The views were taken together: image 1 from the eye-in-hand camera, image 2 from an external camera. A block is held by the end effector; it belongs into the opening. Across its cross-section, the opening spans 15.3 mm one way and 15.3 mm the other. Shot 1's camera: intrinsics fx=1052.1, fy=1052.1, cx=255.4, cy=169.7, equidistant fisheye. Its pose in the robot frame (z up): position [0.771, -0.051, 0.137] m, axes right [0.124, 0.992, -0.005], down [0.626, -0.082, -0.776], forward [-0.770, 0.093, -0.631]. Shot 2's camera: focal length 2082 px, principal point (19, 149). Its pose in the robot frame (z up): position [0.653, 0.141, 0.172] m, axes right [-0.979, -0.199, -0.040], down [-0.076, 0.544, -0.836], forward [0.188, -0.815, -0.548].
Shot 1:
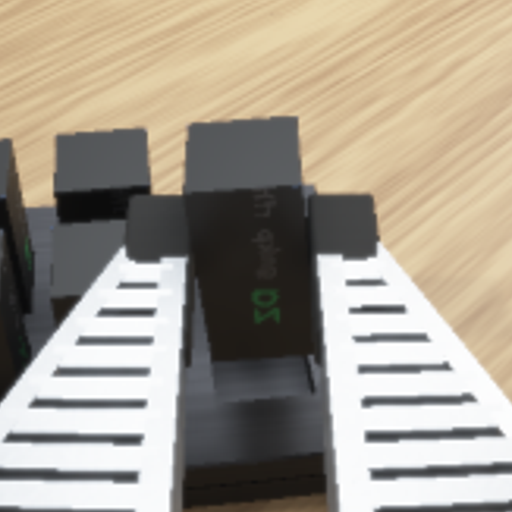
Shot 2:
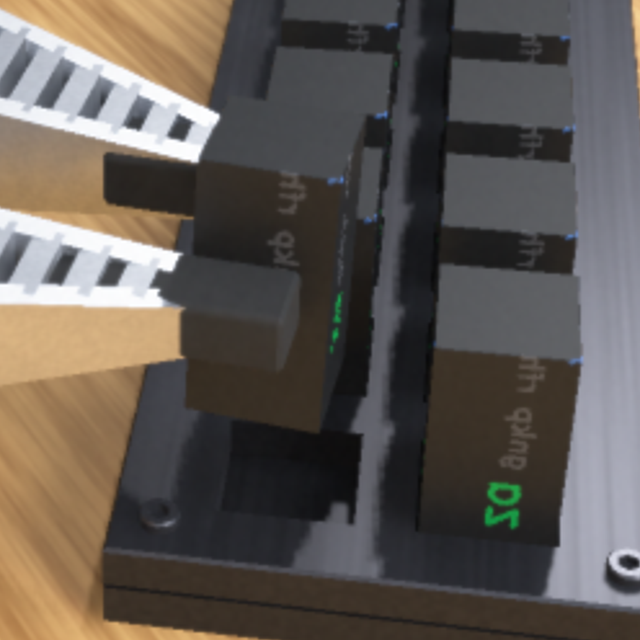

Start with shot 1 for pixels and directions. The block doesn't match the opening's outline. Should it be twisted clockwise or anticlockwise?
anticlockwise
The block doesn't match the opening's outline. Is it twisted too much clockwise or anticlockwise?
clockwise
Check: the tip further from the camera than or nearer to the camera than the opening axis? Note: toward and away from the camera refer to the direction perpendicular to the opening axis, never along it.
Nearer
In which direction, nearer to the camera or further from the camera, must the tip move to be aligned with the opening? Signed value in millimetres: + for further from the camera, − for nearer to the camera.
3.1
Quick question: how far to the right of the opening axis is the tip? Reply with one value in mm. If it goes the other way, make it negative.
0.4
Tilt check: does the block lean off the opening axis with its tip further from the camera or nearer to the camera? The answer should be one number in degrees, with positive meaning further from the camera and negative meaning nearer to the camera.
-1
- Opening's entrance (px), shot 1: (260, 360)
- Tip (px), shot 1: (262, 321)
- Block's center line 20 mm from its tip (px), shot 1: (250, 218)
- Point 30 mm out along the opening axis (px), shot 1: (259, 217)
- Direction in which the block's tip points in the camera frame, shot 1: [0.09, 0.78, 0.62]
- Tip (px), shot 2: (265, 383)
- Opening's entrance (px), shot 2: (290, 471)
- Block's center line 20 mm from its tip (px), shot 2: (276, 227)
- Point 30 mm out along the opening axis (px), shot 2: (299, 256)
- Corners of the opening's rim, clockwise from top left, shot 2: (230, 420), (363, 433), (354, 525), (214, 510)
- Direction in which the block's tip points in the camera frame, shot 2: [0.00, 0.87, 0.49]
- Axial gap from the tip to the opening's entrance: 12.4 mm
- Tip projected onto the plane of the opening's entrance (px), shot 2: (262, 468)
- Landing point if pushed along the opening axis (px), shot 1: (262, 375)
